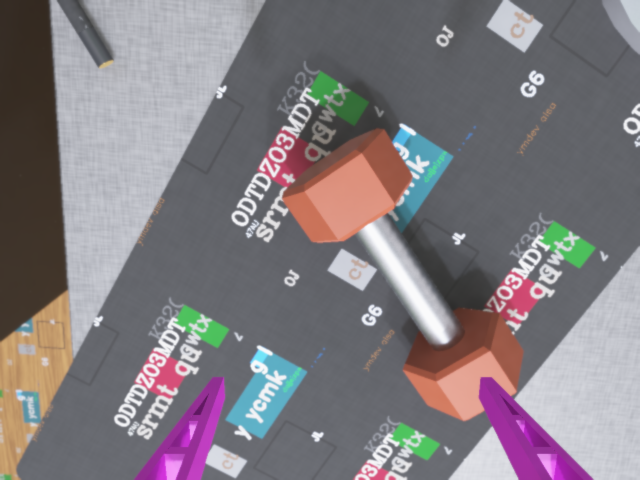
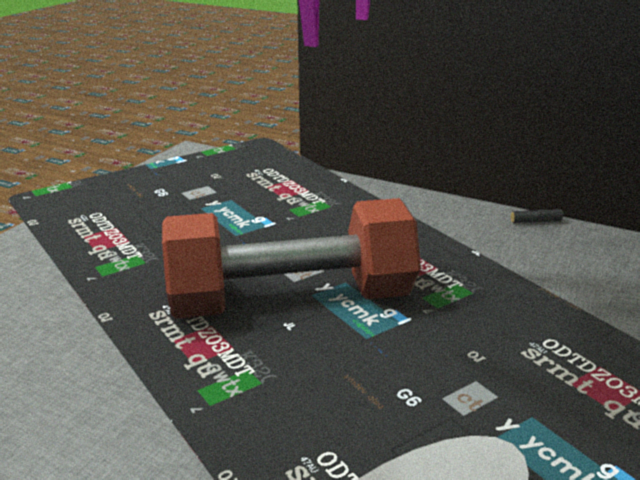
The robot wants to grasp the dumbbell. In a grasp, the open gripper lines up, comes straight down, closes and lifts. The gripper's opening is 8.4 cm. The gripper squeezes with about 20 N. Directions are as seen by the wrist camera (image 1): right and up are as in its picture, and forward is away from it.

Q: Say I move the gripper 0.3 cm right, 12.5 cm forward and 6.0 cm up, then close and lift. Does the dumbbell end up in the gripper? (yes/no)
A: no
